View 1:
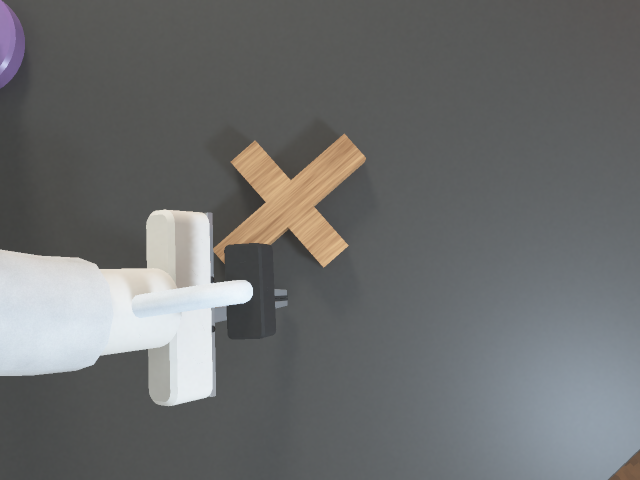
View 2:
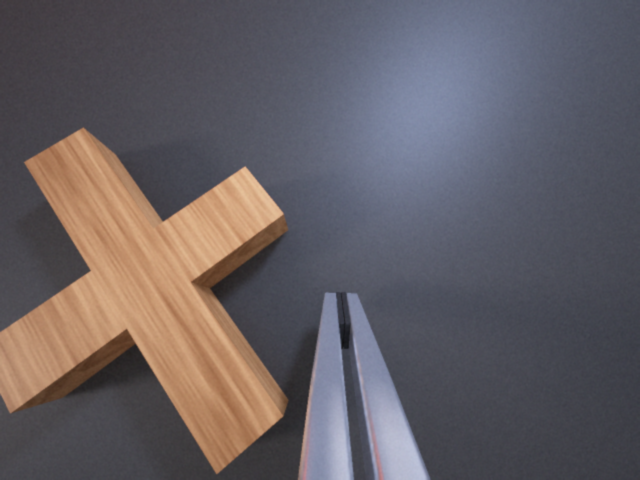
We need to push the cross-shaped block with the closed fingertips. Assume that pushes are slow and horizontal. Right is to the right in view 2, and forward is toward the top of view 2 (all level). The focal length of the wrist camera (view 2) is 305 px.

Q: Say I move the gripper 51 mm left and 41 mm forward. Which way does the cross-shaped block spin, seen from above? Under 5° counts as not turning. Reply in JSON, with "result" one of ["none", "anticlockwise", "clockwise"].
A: {"result": "anticlockwise"}

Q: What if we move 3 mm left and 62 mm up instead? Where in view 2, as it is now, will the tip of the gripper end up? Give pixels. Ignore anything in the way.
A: (350, 286)
